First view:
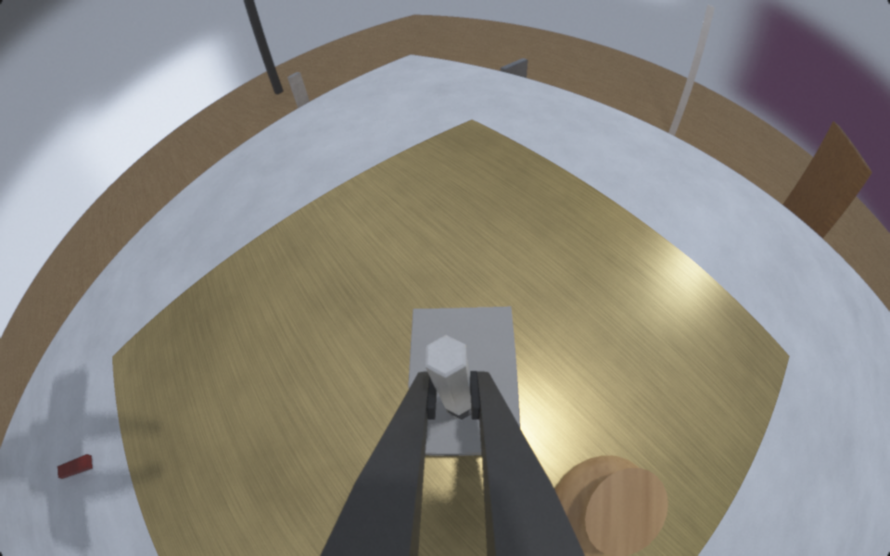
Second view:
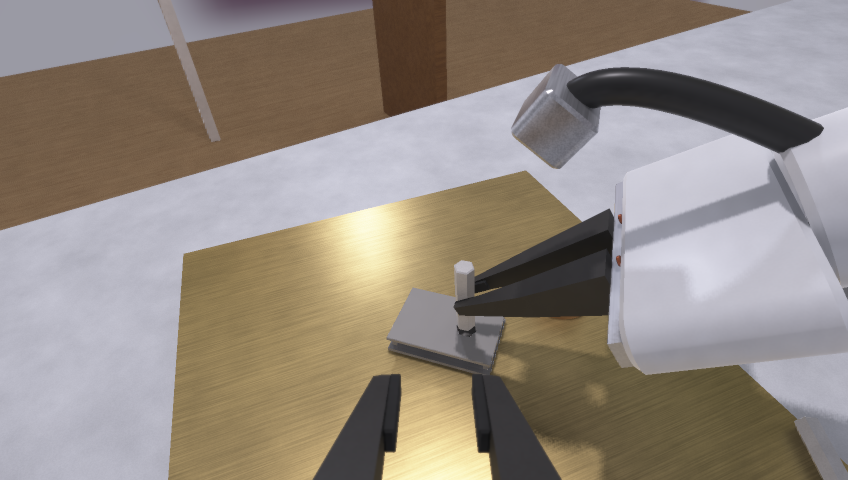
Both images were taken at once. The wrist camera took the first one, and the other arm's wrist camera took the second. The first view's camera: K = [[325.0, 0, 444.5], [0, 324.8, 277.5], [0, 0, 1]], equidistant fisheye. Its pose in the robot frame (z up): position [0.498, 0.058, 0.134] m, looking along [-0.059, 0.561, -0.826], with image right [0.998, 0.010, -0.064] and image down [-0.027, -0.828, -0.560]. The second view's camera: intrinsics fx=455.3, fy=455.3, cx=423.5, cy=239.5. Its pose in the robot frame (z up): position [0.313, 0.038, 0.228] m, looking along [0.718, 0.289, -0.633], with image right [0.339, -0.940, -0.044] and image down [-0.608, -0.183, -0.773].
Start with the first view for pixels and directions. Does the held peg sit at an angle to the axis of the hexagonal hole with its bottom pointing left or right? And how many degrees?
right, 2°
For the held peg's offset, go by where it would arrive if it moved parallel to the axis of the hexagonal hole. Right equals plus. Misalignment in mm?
-1.0 mm
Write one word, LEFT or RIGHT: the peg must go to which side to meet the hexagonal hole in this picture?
RIGHT
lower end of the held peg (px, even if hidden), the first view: [458, 401]
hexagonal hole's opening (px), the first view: [461, 404]
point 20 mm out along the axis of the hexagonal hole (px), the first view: [460, 393]
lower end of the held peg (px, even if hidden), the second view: [465, 324]
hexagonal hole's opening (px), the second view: [466, 328]
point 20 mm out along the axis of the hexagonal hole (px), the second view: [467, 306]
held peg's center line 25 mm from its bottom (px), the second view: [464, 297]
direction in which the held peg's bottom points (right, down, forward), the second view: [0.08, 0.75, 0.66]
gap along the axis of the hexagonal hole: 4.7 mm
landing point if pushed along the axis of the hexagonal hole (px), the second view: [465, 329]
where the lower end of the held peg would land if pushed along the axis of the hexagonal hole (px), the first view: [459, 403]
